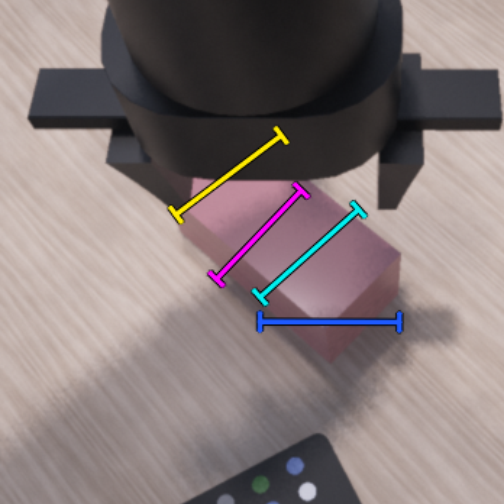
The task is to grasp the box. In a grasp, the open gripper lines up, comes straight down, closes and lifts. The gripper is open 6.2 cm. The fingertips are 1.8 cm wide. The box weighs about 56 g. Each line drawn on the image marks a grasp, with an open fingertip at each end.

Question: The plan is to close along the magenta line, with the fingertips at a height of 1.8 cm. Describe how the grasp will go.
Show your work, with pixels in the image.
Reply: Open fingertips: (216, 279) and (301, 190)
Way in: clear.
The fingers overlap it by 2.7 cm from their tips.
Width at the pads: 4.9 cm
Once gripped, the pads press on it head-on.
Weight: about 56 g
Center of mass: (282, 242), 1.4 cm horizontally from the middle of where it's gripped
The pads can hold that.
Answer: It's held firmly, and lifts cleanly.
